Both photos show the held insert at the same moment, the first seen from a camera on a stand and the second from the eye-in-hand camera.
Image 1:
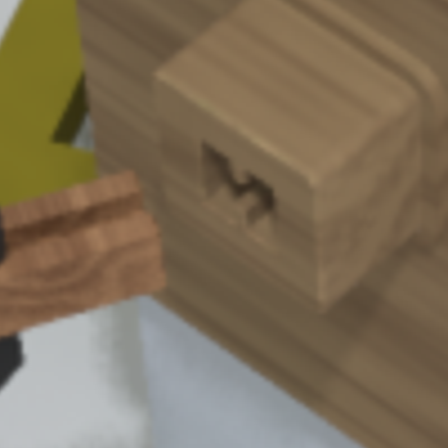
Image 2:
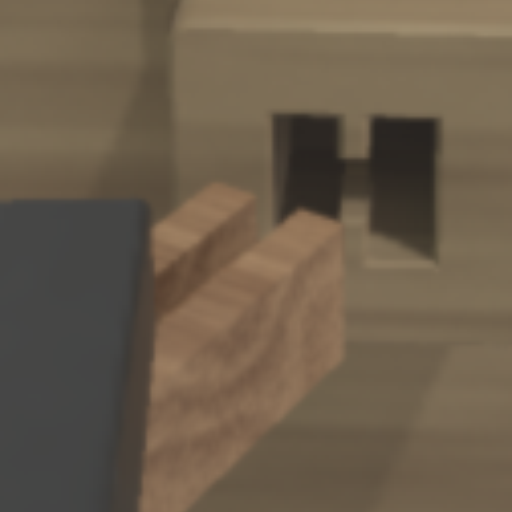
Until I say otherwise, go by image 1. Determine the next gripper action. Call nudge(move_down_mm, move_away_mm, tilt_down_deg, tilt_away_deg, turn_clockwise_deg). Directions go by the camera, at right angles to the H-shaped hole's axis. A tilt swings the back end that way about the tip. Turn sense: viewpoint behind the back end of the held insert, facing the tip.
nudge(2.9, -1.8, 24, -16, 0)
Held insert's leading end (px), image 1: [151, 228]
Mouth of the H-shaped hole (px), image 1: [236, 196]
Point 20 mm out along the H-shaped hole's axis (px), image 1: [86, 324]
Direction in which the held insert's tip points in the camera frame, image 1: [0.93, -0.28, 0.24]
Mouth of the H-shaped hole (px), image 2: [353, 191]
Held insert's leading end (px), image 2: [282, 265]
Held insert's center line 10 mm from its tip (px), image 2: [171, 360]
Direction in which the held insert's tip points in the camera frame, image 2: [0.52, -0.32, 0.79]
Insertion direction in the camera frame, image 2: [0.05, -0.36, 0.93]
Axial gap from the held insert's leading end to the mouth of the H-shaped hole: 8 mm
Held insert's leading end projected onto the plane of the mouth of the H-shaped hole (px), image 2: [294, 189]
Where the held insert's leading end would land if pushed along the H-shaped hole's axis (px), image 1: [210, 178]
